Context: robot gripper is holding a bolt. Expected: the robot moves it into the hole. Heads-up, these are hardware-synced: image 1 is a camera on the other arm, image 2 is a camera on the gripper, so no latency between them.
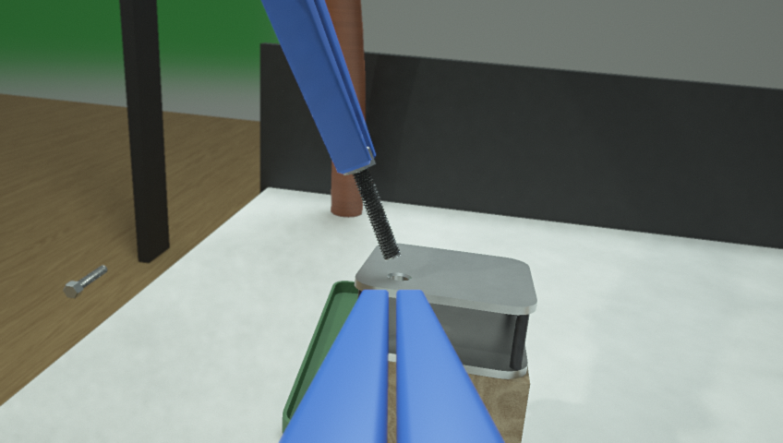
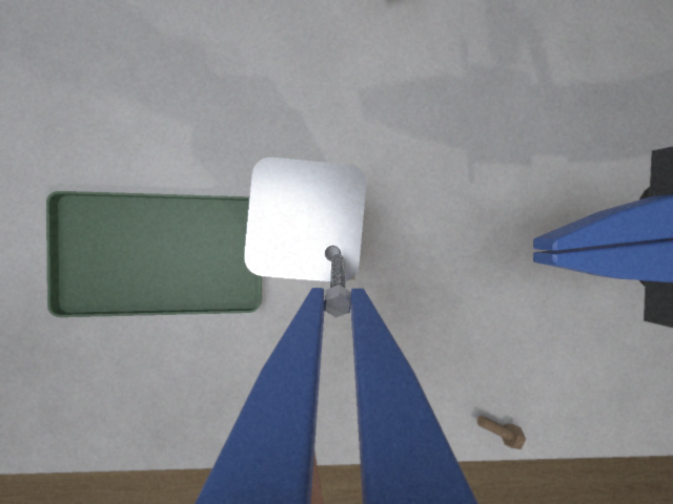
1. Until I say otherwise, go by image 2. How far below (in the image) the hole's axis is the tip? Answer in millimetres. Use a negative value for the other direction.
4

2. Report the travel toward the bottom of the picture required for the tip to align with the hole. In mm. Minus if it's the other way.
-4

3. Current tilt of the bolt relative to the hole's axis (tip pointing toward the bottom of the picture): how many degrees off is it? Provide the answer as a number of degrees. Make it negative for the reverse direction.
-26

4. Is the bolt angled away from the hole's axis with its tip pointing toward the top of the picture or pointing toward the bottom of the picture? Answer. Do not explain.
Up

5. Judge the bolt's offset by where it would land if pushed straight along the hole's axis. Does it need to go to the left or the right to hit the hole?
left

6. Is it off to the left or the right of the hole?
right
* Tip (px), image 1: (392, 257)
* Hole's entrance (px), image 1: (399, 276)
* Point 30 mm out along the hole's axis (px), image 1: (406, 208)
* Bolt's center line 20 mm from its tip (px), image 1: (376, 213)
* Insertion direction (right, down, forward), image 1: [-0.09, 0.97, 0.21]
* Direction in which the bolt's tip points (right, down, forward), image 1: [0.35, 0.93, 0.15]
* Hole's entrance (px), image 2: (332, 253)
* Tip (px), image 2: (337, 259)
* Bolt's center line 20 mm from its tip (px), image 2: (337, 276)
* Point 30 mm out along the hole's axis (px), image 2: (332, 254)
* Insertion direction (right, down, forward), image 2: [-0.01, -0.01, 1.00]
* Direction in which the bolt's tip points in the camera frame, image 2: [0.01, -0.44, 0.90]
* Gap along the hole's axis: 9 mm
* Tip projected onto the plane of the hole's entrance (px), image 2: (337, 259)
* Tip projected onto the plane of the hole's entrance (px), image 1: (390, 278)

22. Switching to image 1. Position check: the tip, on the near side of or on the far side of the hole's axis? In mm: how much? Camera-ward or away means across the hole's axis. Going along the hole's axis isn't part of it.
Near side, 3 mm

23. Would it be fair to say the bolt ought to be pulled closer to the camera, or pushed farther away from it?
pushed
